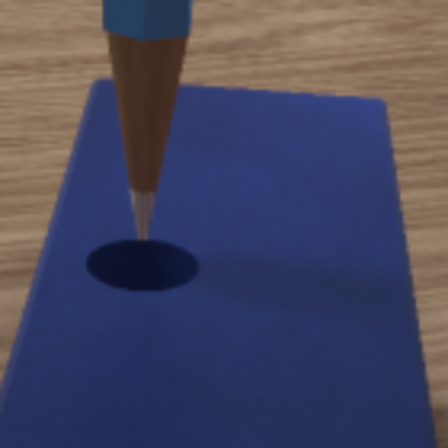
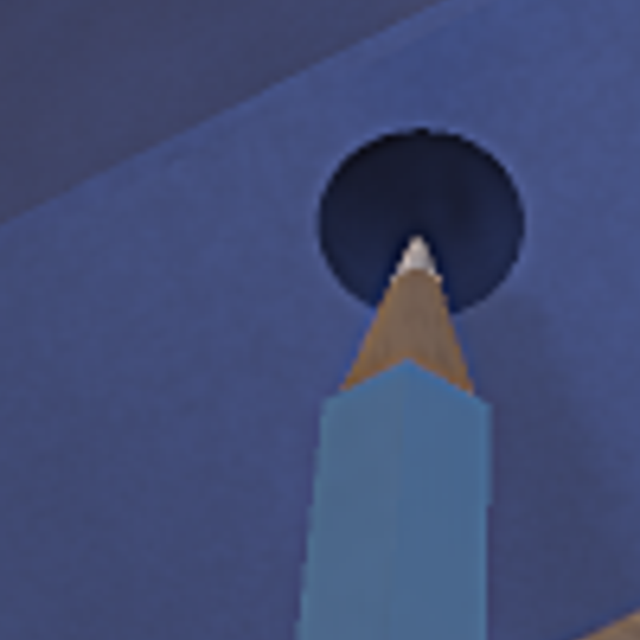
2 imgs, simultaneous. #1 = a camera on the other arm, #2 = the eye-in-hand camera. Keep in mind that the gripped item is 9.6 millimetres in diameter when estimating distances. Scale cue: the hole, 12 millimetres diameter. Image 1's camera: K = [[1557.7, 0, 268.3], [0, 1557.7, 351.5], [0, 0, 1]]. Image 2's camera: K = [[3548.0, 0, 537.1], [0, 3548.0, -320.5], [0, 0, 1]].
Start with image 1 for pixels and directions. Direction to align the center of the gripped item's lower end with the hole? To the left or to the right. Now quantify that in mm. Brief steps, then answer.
Leading end at [142, 237], hole at [142, 264]
Gap along the axis ≈ 3.2 mm
Pushed straight in, it lands at [141, 264]
Its miss has a component of 1.5 px to the left
Scale that way ≈ 9.53 px/mm
Offset = 1.5 / 9.53 = 0.2 mm
Answer: right, 0.2 mm
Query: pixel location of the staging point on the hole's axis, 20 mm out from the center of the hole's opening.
[149, 84]
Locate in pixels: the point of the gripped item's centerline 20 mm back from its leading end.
[147, 53]
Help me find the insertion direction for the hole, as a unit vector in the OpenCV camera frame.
[-0.07, 0.86, 0.51]
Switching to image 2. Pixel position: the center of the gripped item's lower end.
[417, 247]
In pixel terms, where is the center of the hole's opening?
[420, 224]
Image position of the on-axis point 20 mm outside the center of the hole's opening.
[411, 391]
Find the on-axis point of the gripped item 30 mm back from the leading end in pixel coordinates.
[401, 516]
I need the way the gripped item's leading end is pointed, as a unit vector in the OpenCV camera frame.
[-0.01, -0.28, 0.96]
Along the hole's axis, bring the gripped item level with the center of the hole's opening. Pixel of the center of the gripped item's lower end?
[419, 222]
